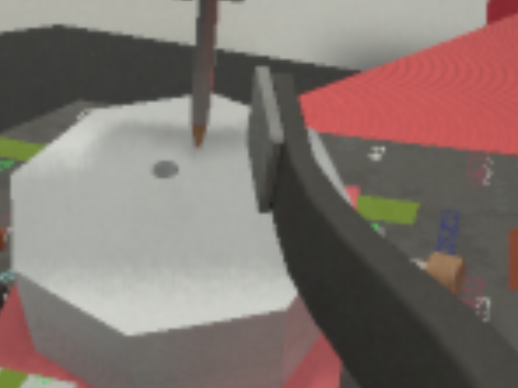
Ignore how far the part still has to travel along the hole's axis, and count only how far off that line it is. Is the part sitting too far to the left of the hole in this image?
No
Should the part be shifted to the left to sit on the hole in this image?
Yes
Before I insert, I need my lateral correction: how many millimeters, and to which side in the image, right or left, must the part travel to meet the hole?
11.9 mm, left
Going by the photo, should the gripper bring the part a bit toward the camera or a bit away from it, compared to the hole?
A bit toward the camera, 3.5 mm.
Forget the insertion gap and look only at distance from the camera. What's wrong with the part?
Too far from the camera.
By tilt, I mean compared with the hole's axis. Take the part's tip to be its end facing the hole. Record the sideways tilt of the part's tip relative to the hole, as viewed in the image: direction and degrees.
Left, 6°
